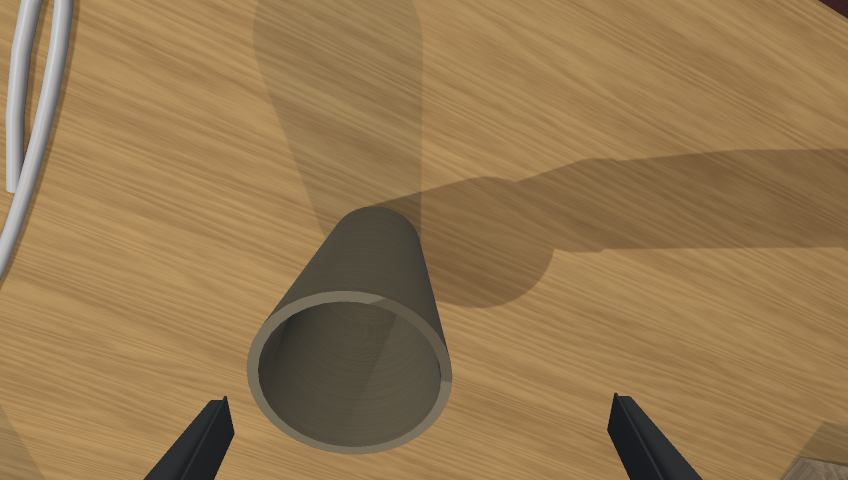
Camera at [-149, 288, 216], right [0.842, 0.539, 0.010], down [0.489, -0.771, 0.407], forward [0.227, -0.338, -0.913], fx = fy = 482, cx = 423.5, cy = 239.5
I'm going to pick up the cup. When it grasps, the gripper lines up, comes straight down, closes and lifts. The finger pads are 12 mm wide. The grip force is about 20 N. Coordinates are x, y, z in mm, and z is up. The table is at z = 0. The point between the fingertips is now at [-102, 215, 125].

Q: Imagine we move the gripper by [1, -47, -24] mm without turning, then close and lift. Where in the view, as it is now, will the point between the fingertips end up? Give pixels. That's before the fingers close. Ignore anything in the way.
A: [343, 455]

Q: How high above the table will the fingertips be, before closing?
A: 101 mm

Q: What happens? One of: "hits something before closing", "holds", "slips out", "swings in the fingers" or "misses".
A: misses

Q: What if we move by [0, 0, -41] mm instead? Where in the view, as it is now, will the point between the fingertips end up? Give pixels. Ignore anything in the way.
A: [420, 320]

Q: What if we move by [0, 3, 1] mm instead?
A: [430, 408]

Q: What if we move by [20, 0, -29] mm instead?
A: [474, 371]

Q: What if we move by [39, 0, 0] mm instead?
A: [547, 474]
